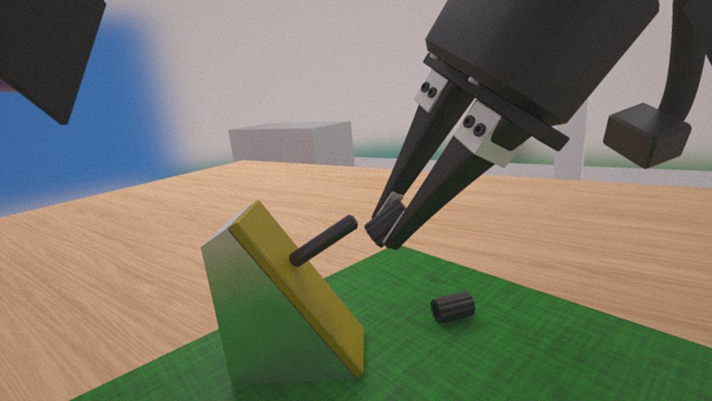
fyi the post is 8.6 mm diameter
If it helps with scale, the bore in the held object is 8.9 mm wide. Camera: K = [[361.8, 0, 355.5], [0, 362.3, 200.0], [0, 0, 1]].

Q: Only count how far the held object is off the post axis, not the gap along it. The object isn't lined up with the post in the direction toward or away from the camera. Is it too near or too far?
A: Too far
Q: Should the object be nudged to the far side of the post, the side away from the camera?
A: No
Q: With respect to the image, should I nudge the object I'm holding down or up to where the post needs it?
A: up
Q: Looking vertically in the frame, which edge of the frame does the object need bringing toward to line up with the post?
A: The top edge
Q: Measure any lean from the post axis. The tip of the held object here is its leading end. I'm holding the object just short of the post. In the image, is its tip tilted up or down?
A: Down
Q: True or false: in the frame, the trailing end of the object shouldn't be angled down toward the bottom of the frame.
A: False
